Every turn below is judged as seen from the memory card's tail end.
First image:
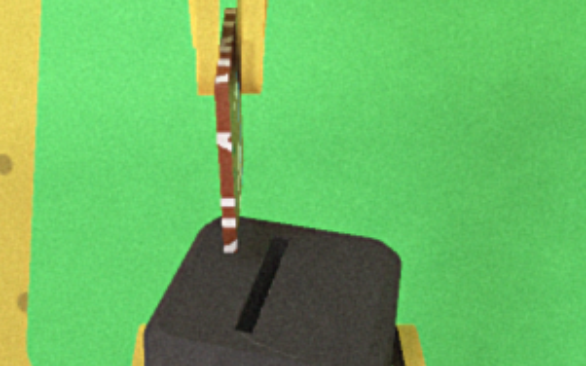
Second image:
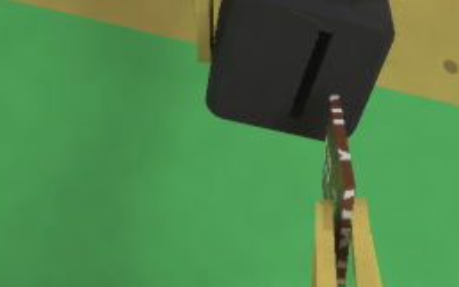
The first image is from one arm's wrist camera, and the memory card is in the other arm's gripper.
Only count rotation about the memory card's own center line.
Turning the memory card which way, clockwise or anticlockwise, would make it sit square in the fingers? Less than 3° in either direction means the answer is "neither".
anticlockwise
